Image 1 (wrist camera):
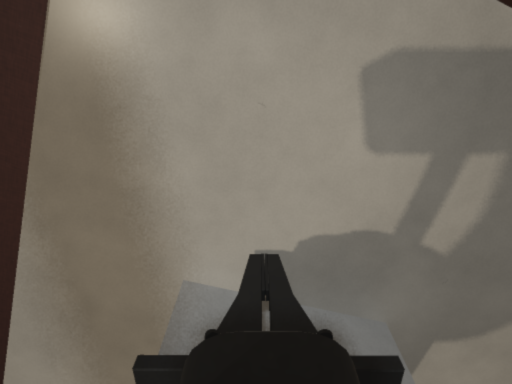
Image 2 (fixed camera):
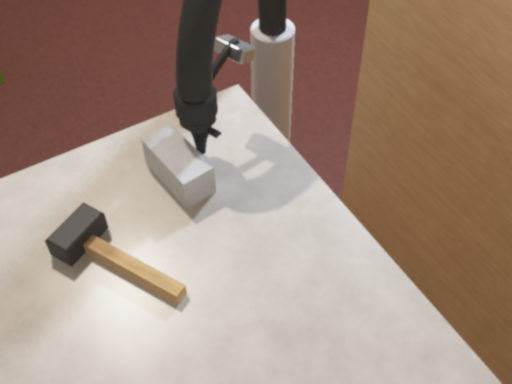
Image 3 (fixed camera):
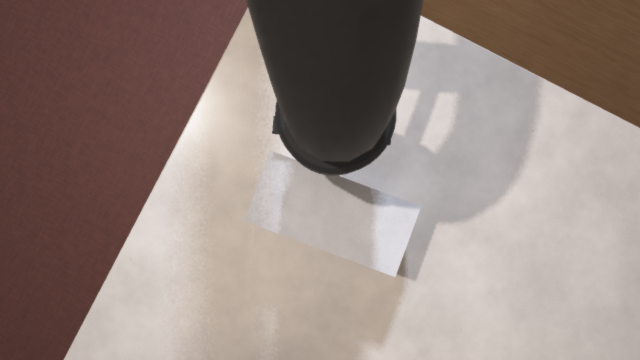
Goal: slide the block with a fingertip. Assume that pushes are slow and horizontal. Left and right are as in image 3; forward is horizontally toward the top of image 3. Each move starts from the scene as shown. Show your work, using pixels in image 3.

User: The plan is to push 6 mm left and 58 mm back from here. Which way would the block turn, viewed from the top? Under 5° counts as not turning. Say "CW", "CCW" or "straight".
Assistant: Center of mass: (331, 210)
Path: (329, 141) to (323, 204)
Looking along the push, its line passes 7 mm right of the center of mass.
Pushing on the right turns it counterclockwise.
Answer: CCW

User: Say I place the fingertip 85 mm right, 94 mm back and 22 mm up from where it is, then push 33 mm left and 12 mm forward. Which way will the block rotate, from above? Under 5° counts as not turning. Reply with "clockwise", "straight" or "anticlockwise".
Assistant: Center of mass: (331, 210)
Path: (429, 247) to (390, 233)
The line of the push goes through the center of mass.
That leaves almost no lever to turn it.
Answer: straight

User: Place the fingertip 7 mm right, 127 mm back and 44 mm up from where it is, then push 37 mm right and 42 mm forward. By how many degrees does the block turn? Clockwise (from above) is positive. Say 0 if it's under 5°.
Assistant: Center of mass: (331, 210)
Path: (339, 293) to (385, 241)
Looking along the push, its line passes 47 mm right of the center of mass.
Pushing on the right turns it counterclockwise.
Answer: -20
